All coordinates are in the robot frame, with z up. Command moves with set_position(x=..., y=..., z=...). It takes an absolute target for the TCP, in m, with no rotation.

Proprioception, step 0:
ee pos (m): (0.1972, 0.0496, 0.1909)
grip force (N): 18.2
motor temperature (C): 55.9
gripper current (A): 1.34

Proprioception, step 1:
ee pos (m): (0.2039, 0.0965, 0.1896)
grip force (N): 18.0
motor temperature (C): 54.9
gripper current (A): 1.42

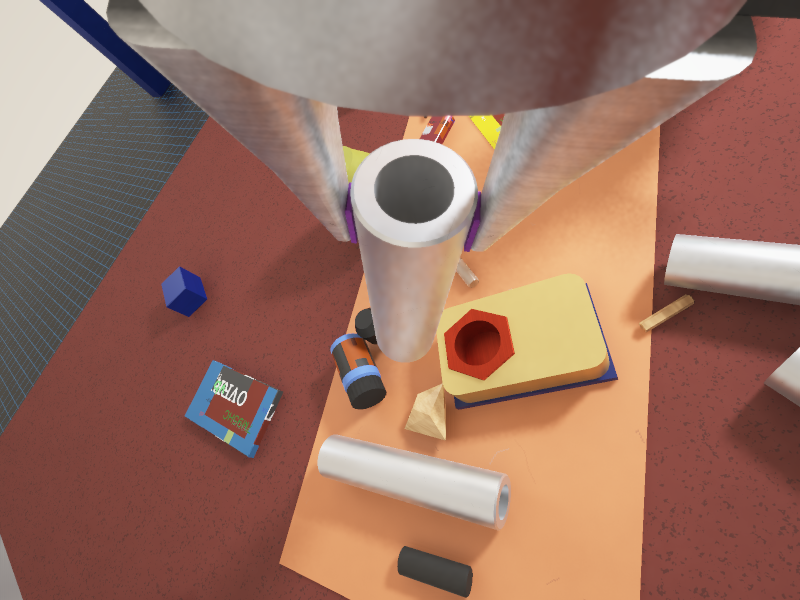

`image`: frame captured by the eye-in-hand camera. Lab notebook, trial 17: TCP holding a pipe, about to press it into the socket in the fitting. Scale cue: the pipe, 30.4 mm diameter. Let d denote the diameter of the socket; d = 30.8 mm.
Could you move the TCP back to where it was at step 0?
set_position(x=0.1972, y=0.0496, z=0.1909)
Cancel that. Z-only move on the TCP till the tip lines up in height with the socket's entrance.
set_position(x=0.2039, y=0.0965, z=0.1227)
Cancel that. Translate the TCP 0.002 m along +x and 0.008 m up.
set_position(x=0.2059, y=0.0965, z=0.1976)
